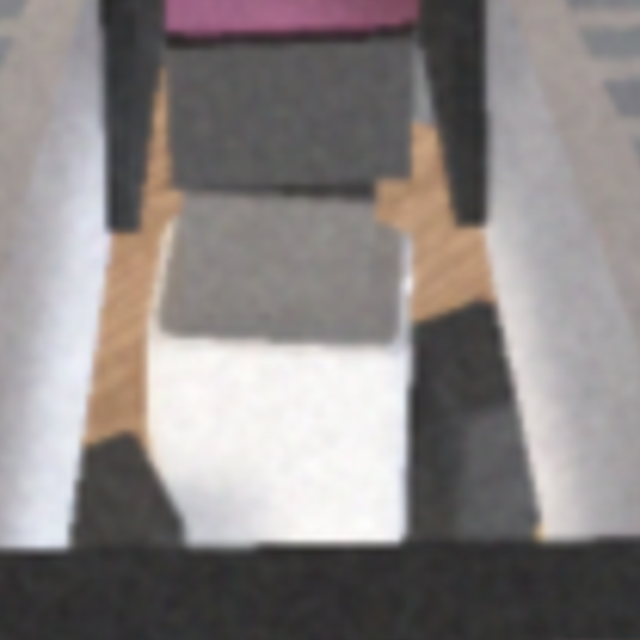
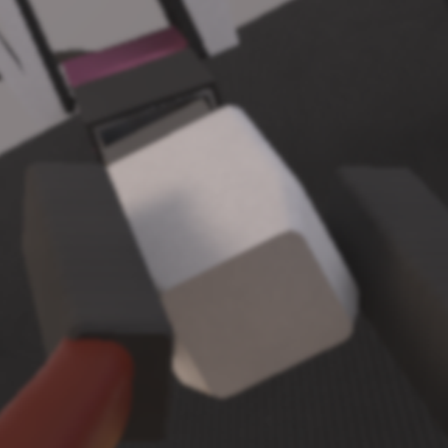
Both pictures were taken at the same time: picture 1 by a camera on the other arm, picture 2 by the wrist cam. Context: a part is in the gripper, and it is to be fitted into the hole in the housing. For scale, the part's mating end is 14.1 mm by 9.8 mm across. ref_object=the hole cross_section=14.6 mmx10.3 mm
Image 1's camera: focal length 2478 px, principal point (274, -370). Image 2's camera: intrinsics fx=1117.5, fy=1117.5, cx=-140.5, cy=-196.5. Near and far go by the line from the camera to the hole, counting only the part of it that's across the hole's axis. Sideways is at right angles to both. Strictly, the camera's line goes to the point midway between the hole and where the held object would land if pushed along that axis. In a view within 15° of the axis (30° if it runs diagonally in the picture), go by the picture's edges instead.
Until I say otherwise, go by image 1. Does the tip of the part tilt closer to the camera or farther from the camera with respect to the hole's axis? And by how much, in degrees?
farther, 3 deg
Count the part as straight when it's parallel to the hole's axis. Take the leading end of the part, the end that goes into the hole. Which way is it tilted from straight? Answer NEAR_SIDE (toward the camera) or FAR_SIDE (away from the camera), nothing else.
FAR_SIDE
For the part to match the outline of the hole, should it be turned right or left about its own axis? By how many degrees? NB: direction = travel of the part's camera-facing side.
right, 9 deg
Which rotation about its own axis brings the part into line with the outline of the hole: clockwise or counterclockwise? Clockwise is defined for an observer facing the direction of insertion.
clockwise
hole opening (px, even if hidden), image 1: (283, 126)
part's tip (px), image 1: (283, 155)
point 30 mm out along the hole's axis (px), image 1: (280, 424)
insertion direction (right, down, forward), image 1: [0.01, -0.89, -0.46]
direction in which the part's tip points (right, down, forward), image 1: [0.00, -0.91, -0.42]
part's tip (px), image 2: (170, 157)
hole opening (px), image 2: (165, 148)
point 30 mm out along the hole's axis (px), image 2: (232, 275)
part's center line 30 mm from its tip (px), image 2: (235, 276)
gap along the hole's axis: 2.7 mm
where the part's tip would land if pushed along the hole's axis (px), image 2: (165, 148)
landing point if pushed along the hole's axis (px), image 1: (283, 127)
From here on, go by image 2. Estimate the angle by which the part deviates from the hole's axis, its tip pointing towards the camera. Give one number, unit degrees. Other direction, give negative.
-3
